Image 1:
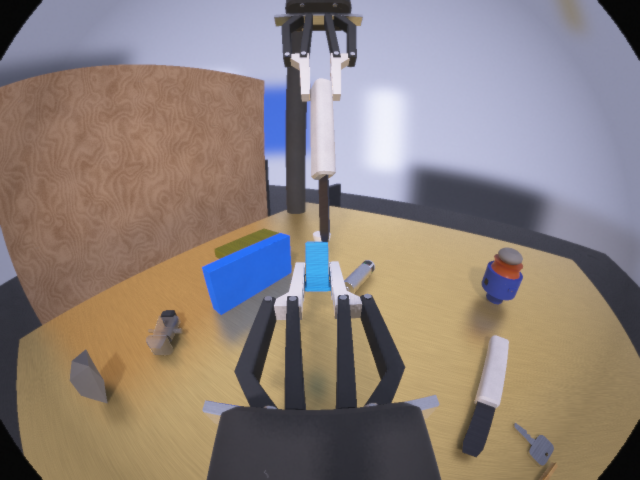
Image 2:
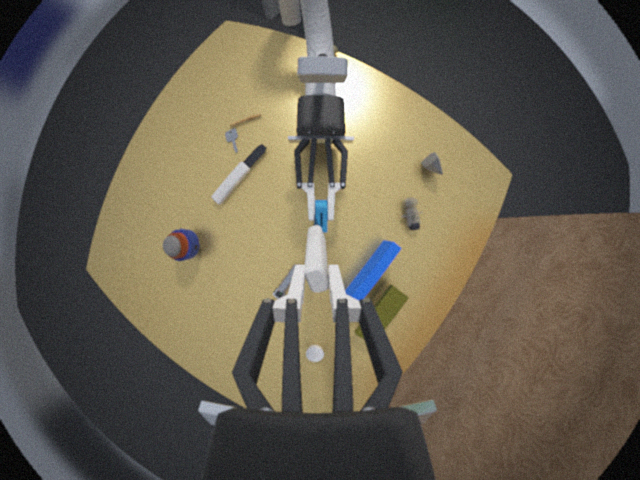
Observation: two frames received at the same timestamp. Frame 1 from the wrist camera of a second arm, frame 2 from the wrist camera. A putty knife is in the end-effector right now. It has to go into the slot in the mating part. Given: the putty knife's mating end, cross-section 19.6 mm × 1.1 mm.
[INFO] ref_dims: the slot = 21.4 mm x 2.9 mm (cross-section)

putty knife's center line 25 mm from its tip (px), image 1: (324, 208)

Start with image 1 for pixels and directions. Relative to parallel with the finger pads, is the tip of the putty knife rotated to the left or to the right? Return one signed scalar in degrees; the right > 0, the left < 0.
0
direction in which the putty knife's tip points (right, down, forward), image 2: [-0.01, -0.41, 0.91]

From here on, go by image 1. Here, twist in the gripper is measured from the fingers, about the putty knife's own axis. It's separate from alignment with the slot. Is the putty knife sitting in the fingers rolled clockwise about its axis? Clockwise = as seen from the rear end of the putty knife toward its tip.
no
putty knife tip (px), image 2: (316, 220)

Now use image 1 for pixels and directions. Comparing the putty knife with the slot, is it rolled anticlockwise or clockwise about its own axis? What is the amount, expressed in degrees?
18° anticlockwise

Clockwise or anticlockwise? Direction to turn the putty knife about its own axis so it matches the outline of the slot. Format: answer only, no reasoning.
clockwise
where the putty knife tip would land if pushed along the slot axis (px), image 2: (316, 220)
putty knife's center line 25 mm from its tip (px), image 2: (316, 227)
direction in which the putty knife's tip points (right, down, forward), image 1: [0.02, 1.00, 0.03]

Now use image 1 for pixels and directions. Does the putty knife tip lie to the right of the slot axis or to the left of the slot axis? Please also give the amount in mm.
6 mm right

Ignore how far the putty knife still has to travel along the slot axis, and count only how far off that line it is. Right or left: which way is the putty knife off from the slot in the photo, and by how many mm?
Right, 6 mm
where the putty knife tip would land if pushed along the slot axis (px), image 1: (324, 242)
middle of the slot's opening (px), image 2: (321, 220)
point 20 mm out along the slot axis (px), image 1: (316, 215)

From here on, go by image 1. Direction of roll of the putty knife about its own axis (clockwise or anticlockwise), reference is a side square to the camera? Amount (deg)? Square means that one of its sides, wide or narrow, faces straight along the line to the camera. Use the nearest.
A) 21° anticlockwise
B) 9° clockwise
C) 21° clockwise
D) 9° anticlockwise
A
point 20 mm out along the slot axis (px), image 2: (321, 225)
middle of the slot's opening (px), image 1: (316, 242)
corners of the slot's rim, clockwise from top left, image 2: (320, 212), (322, 212), (322, 228), (320, 228)
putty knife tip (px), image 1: (324, 241)
